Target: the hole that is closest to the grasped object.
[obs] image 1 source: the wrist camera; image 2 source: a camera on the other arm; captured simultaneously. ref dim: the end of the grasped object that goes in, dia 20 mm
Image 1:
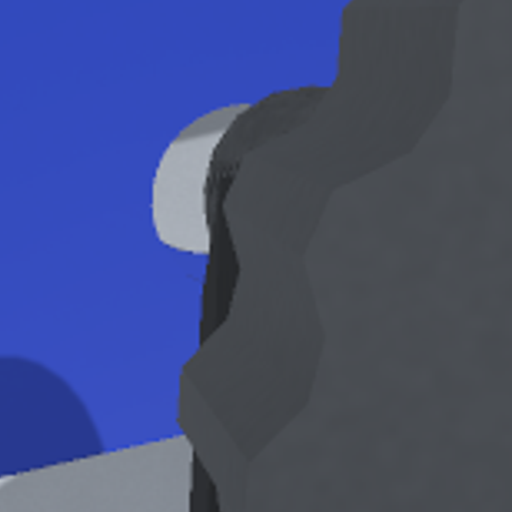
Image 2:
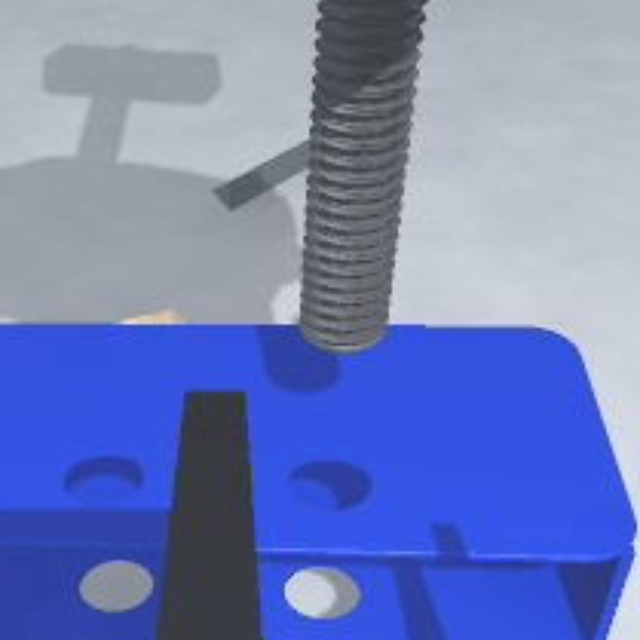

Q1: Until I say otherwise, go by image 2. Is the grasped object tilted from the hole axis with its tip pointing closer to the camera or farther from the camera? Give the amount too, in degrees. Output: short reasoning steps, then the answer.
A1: If it were straight, the grasped object would be seen about 56° from end-on
It's seen about 56° from end-on
Its tail end leans 56 - 56 = 0°
Final answer: 0 degrees

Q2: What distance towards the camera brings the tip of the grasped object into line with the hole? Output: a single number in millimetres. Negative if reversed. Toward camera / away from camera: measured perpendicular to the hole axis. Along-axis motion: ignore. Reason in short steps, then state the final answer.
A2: Tip at (342, 328), hole at (329, 482)
Gap along the axis ≈ 42.5 mm
Pushed straight in, it lands at (332, 472)
Its miss has a component of 10.1 px farther from the camera
Scale that way ≈ 2.66 px/mm
Offset = 10.1 / 2.66 = 3.8 mm
Final answer: 3.8

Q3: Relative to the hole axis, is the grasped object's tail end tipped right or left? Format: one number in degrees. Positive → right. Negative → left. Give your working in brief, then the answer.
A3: Tip at (342, 328)
50 mm back along its center line: (362, 111)
If it were straight, that would be at (357, 110)
The difference has a component of 4.6 px right
At about 5.27 px/mm, that's 4.6 / 5.27 = 0.9 mm
Its tail end leans asin(0.9 / 50) = 1° that way, so its tip points left
Final answer: 1
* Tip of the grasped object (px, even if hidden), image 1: (312, 197)
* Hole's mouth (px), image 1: (246, 199)
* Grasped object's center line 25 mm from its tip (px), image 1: (373, 226)
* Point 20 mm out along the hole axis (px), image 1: (273, 217)
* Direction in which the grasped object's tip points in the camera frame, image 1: [-0.02, -0.17, 0.99]
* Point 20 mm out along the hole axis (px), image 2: (333, 418)
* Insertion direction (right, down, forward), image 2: [0.06, 0.74, 0.67]
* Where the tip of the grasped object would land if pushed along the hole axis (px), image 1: (247, 164)

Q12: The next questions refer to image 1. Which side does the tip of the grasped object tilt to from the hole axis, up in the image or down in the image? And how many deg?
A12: 0 degrees

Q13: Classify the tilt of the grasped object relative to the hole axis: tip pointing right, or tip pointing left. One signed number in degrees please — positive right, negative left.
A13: -1
